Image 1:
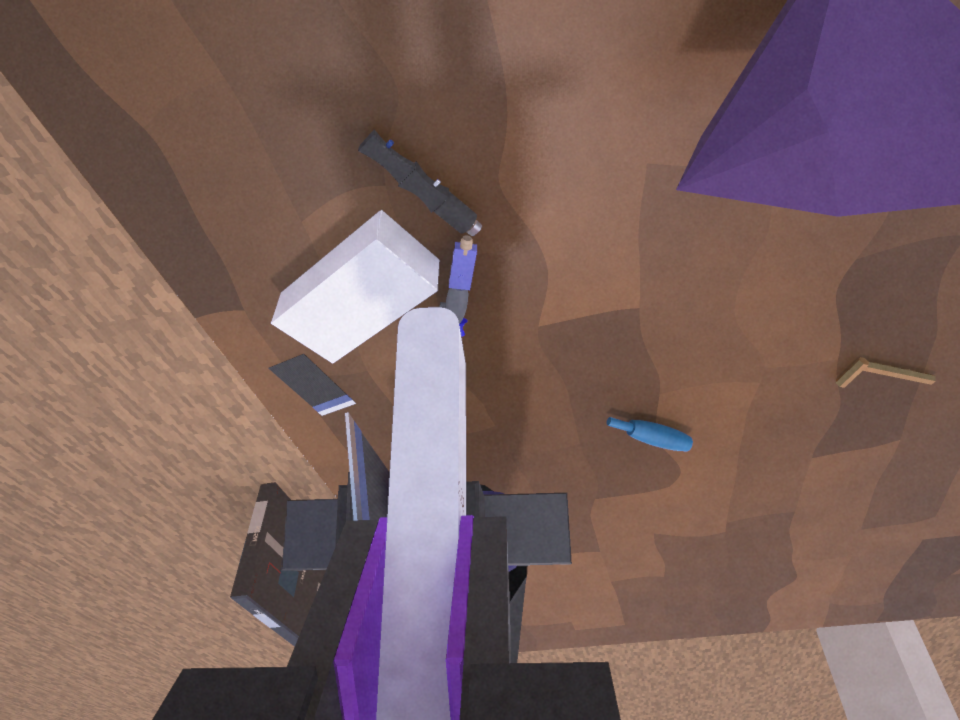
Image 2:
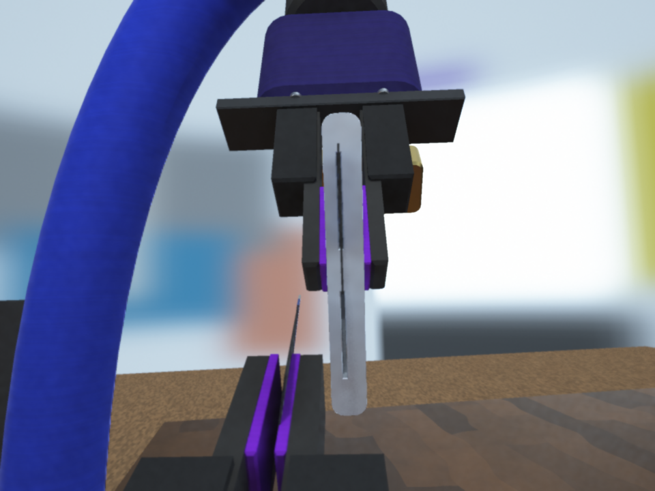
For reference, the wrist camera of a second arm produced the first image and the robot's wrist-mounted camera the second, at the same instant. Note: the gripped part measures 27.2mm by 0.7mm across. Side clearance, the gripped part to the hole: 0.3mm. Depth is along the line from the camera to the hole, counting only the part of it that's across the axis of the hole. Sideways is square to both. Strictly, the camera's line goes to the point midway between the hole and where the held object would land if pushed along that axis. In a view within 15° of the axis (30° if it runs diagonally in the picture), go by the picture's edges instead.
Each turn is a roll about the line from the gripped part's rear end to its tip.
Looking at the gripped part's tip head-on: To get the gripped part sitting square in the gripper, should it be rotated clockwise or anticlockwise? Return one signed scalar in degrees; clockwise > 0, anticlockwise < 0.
+9

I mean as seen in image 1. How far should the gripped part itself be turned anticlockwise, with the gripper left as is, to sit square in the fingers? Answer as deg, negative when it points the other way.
-9

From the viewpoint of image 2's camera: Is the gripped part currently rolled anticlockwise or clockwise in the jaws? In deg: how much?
clockwise, 9°

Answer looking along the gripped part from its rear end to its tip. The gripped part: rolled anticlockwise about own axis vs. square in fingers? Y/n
no
